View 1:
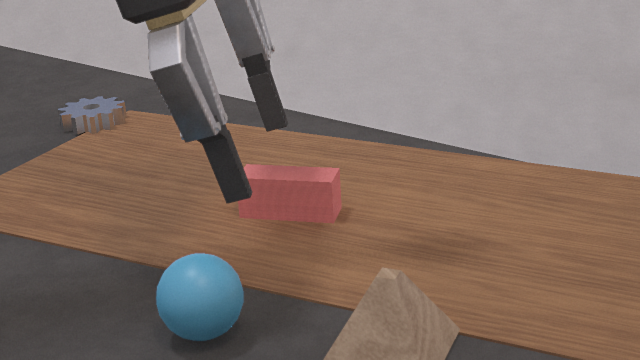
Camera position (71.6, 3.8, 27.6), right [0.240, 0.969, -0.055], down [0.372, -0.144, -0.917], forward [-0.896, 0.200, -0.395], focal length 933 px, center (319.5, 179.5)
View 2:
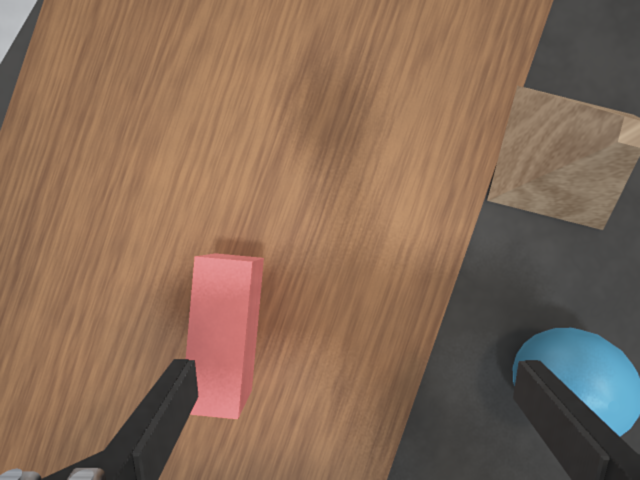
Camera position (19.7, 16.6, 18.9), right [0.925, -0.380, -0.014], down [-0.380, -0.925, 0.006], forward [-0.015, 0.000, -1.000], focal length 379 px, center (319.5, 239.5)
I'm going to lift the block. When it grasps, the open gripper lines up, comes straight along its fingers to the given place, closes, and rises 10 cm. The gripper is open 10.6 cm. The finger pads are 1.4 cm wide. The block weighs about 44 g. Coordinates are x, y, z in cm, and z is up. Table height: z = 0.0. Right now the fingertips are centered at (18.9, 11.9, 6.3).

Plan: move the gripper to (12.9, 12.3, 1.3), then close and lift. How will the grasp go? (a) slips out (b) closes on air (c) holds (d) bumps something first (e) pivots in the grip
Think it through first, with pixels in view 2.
Open fingertips: (112, 377) and (337, 378)
Their height above the table: 1.3 cm
Way in: clear.
The fingers overlap it by 2.0 cm from their tips.
Width at the pads: 2.5 cm
Once gripped, the pads press on it head-on.
Weight: about 44 g
Center of mass: (225, 329)
The pads can hold that.
Answer: c
